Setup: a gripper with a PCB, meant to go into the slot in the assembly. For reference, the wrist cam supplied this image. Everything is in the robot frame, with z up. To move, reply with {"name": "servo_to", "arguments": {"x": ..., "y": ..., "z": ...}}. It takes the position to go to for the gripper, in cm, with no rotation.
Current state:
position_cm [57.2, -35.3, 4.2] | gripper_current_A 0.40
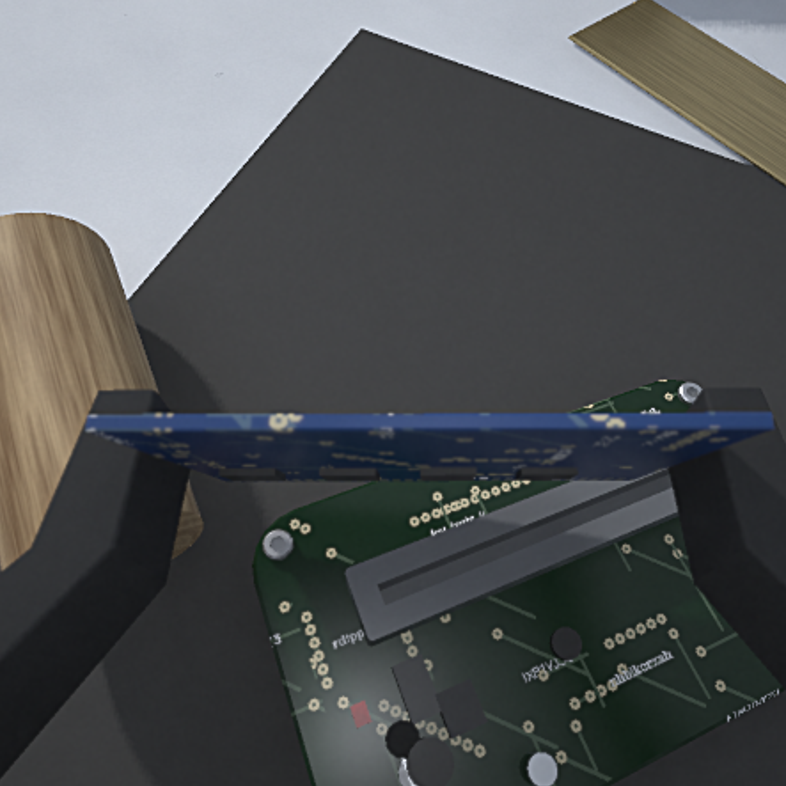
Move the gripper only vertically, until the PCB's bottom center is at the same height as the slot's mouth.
{"name": "servo_to", "arguments": {"x": 57.2, "y": -35.3, "z": 3.8}}
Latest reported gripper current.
0.40 A
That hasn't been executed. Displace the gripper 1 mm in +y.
{"name": "servo_to", "arguments": {"x": 57.2, "y": -35.2, "z": 4.2}}
